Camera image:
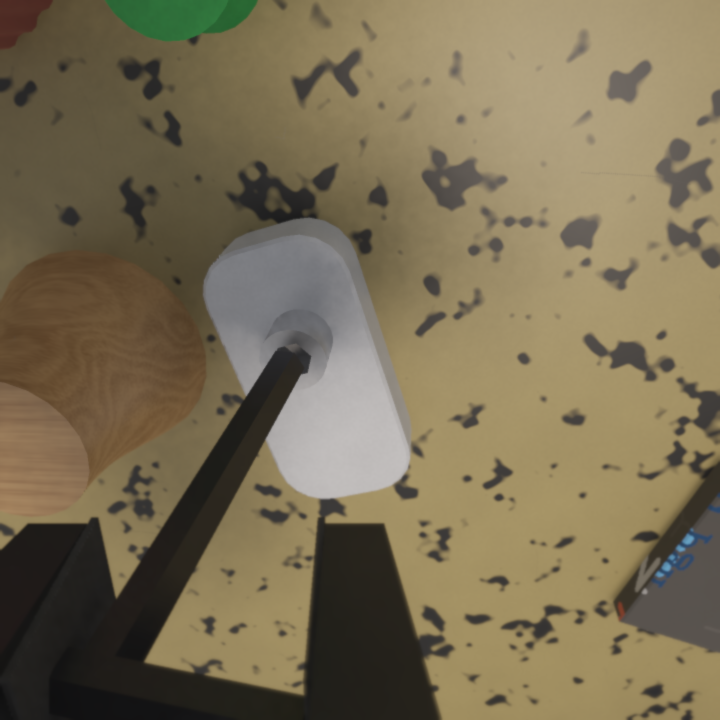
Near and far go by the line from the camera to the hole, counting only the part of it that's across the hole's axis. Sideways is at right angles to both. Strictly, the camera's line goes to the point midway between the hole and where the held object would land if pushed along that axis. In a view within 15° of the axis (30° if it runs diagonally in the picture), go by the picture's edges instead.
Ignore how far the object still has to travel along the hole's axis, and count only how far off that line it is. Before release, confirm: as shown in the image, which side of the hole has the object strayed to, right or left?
Left
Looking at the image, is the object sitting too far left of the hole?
Yes
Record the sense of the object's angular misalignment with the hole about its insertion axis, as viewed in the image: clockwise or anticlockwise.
clockwise
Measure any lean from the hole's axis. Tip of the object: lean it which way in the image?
Left
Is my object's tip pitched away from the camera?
No.
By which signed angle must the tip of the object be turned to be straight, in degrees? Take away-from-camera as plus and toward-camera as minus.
+5°
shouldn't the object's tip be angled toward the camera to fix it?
no
